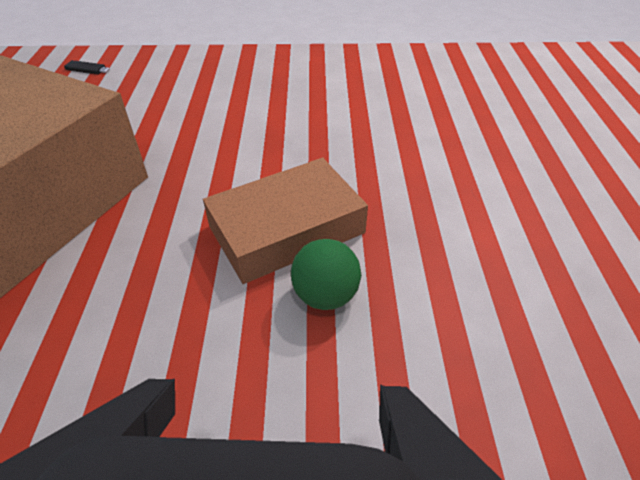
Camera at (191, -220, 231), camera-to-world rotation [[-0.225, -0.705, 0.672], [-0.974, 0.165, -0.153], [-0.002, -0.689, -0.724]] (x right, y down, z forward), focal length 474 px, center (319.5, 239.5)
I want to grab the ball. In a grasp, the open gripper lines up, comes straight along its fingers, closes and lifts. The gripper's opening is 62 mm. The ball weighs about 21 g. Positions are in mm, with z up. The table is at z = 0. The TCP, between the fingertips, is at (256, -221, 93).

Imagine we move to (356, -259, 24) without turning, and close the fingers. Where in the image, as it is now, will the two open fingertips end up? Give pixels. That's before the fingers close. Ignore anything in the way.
(267, 273) and (377, 276)

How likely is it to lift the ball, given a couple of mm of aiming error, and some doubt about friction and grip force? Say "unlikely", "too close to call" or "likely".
likely

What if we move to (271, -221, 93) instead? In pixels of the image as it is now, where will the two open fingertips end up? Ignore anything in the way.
(174, 354) and (365, 359)

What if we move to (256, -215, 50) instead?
(185, 452) and (353, 458)
